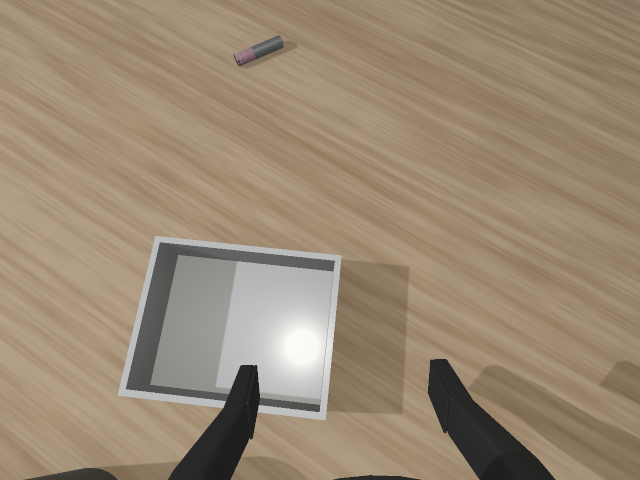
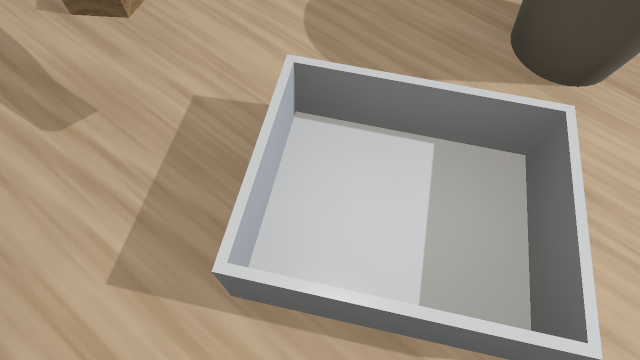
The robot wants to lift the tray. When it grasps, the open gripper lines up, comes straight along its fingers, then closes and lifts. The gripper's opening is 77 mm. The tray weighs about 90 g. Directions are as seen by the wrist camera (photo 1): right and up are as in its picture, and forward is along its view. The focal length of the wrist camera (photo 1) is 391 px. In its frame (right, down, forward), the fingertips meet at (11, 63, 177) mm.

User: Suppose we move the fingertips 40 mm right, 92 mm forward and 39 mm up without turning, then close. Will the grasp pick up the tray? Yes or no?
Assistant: No

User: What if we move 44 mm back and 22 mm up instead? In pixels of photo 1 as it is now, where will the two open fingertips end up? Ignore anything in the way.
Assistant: (238, 362) and (465, 355)

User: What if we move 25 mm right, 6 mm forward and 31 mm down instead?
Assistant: (315, 444) and (479, 439)

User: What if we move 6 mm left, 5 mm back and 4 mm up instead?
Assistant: (243, 377) and (418, 371)

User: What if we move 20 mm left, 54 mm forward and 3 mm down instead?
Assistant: (239, 353) and (369, 349)

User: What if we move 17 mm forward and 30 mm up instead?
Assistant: (264, 308) and (419, 304)

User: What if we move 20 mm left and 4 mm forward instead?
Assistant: (216, 378) and (383, 373)

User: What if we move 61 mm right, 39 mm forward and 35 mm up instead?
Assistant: (380, 292) and (519, 288)

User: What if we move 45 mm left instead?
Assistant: (158, 381) and (328, 376)
